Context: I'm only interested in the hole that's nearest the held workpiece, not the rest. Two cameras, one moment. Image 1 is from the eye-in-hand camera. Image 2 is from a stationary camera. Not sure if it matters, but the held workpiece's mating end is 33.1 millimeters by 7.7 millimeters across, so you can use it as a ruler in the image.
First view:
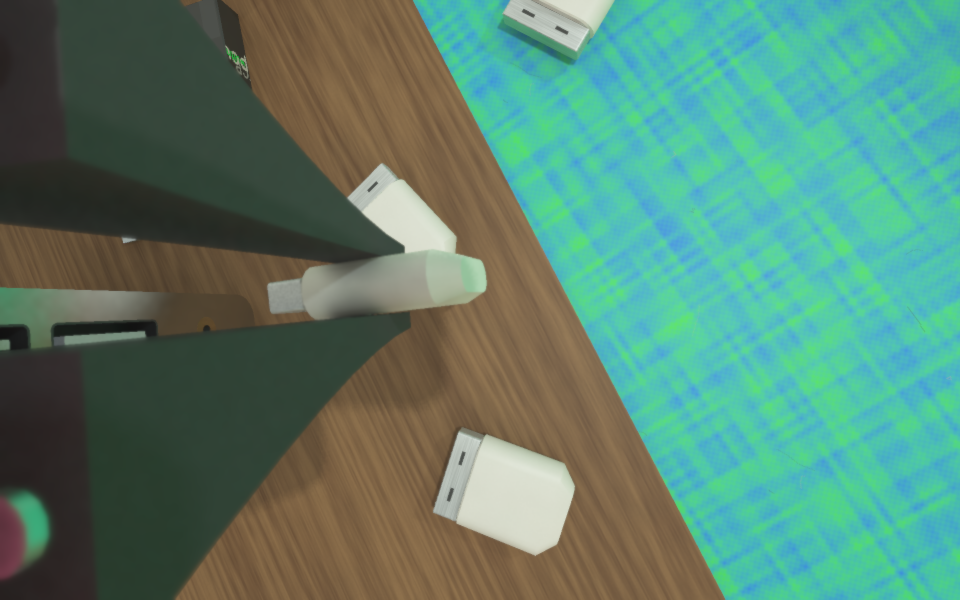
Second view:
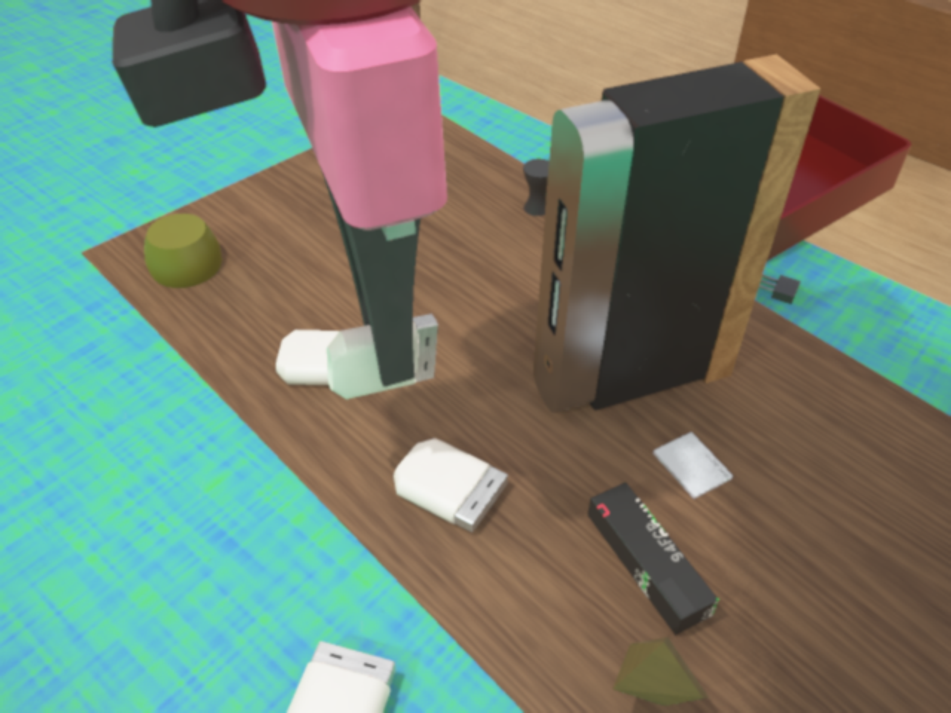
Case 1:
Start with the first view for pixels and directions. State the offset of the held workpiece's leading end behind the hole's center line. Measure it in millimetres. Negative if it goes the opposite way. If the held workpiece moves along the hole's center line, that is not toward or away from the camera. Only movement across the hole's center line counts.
0.9
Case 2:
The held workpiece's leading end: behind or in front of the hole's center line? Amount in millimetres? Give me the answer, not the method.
0.9 mm behind
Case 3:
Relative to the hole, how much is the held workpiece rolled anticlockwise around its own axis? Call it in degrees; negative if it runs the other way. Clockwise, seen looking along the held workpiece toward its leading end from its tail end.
1
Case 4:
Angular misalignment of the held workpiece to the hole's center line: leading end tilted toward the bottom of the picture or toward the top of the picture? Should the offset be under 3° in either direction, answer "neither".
neither
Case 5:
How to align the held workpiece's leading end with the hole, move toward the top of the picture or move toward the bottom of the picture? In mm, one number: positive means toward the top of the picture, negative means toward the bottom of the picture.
-5.8
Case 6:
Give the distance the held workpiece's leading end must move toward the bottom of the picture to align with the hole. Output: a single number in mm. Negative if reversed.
5.8
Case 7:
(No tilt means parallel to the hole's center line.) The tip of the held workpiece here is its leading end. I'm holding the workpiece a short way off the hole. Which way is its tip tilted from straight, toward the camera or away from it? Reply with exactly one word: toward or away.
away
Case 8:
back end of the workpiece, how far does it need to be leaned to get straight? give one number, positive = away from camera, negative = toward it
+5°
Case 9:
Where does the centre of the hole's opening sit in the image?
(110, 337)
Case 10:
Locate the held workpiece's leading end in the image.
(307, 297)
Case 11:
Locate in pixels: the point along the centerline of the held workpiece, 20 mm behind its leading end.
(374, 288)
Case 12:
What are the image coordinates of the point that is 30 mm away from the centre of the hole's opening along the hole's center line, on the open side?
(203, 328)
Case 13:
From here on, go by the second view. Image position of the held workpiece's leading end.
(433, 346)
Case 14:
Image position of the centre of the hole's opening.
(553, 304)
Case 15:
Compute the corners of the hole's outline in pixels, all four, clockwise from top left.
(552, 271), (560, 282), (555, 336), (547, 324)
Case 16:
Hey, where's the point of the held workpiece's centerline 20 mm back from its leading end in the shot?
(390, 355)
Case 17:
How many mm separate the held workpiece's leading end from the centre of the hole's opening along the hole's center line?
61.4 mm
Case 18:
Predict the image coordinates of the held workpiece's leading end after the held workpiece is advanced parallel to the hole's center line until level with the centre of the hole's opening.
(559, 313)
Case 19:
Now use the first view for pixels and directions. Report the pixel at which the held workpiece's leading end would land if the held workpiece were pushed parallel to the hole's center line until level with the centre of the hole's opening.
(111, 316)
